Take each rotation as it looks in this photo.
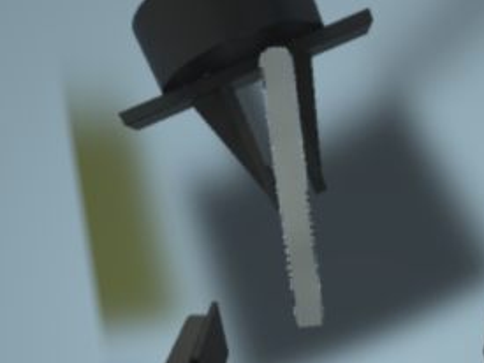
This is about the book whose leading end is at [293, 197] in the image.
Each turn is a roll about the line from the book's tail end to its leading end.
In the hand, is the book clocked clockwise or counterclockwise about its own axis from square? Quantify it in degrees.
Clockwise, 16 degrees
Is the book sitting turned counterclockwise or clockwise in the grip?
Clockwise
